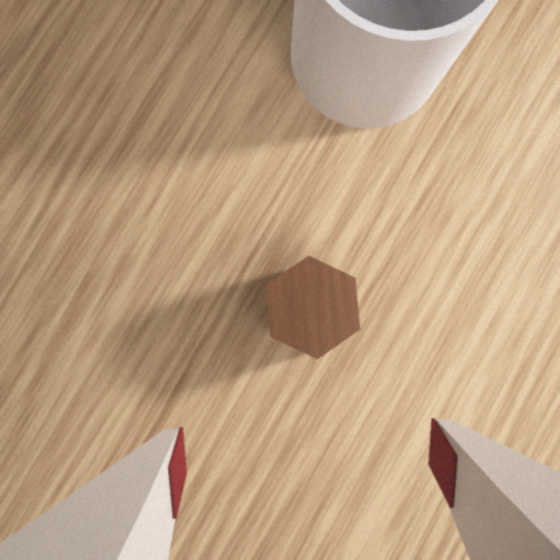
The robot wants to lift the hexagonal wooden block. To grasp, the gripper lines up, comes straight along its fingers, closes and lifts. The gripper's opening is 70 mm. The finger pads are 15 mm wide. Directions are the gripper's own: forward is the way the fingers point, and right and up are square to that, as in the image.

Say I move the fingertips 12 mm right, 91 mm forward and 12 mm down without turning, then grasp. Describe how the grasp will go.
It slips out as the fingers close.

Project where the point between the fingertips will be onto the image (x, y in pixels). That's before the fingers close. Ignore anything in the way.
(317, 353)

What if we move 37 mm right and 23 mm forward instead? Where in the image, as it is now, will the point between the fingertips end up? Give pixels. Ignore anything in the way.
(414, 401)

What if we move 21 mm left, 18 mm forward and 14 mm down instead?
(239, 454)
